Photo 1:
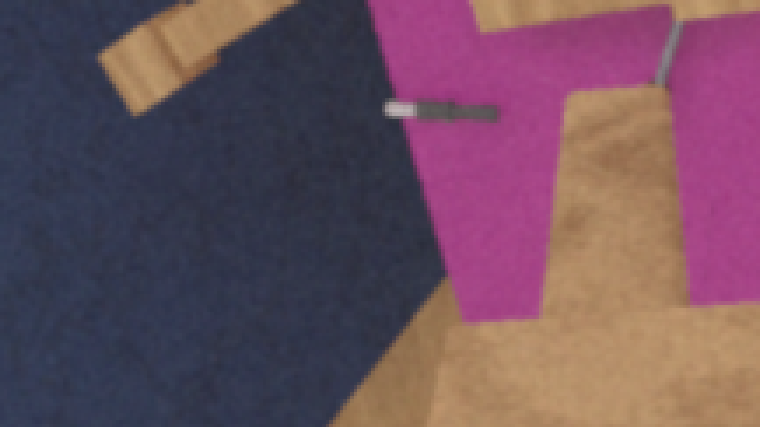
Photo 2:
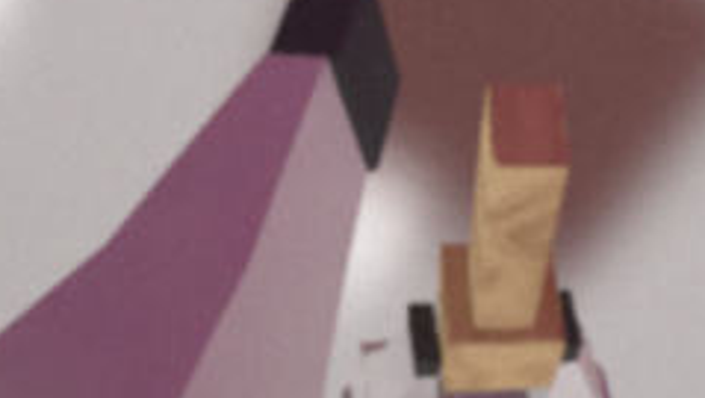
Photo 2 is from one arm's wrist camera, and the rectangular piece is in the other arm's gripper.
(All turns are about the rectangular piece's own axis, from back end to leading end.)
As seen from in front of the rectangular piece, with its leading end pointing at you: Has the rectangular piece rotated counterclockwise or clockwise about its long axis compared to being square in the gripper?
clockwise

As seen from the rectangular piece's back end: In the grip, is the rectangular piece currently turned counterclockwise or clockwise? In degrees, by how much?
5 deg counterclockwise

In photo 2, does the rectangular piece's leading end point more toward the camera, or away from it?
toward

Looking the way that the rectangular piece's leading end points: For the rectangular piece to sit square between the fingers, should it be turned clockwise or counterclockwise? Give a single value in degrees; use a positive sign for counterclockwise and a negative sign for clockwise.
-5
